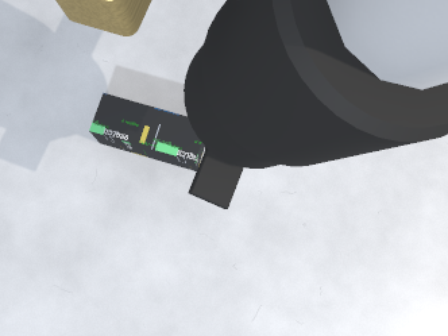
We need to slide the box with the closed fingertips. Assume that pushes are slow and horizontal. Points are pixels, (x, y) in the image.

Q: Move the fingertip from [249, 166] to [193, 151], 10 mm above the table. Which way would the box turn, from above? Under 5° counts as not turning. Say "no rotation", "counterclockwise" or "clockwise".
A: no rotation
